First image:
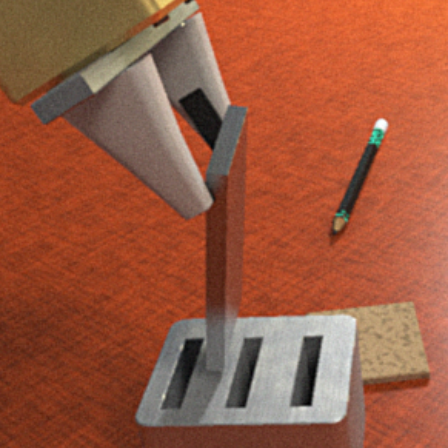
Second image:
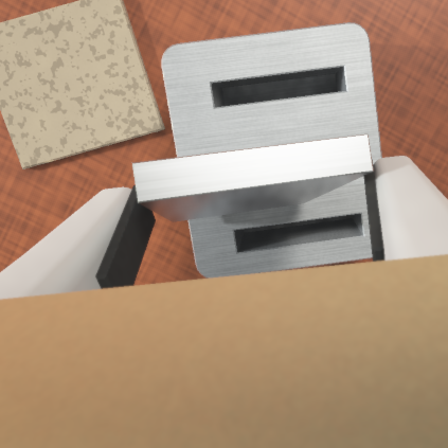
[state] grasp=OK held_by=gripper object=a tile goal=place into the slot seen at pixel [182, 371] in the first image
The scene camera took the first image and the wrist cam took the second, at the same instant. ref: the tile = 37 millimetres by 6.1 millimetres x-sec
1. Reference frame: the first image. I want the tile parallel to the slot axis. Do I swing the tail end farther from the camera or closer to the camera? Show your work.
If it were straight, the tile would be seen about 56° from end-on
It's seen about 45° from end-on
Its tail end leans 56 - 45 = 11° closer to the camera, so its leading end points farther from the camera
Answer: Farther
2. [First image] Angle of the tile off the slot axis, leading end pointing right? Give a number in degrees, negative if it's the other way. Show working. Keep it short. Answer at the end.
Leading end at (224, 332)
50 mm back along its center line: (226, 219)
If it were straight, that would be at (201, 205)
The difference has a component of 21.3 px right
At about 3.18 px/mm, that's 21.3 / 3.18 = 6.7 mm
Its tail end leans asin(6.7 / 50) = 8° that way, so its leading end points left
Answer: -8
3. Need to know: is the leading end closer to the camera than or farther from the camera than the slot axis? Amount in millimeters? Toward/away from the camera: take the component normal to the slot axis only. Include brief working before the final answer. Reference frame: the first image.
Leading end at (224, 332), slot at (182, 371)
Gap along the axis ≈ 4.2 mm
Pushed straight in, it lands at (226, 342)
Its miss has a component of 19.7 px farther from the camera
Scale that way ≈ 1.69 px/mm
Offset = 19.7 / 1.69 = 11.7 mm
Answer: Farther, 11.7 mm
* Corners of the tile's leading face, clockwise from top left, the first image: (225, 296), (241, 298), (224, 372), (205, 370)
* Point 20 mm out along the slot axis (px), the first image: (172, 323)
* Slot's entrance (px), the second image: (299, 233)
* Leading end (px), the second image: (237, 202)
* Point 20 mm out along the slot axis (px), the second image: (300, 247)
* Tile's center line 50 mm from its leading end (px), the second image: (246, 185)
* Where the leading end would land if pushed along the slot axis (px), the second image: (238, 200)
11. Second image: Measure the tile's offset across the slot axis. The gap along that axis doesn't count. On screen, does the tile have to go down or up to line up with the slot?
Down
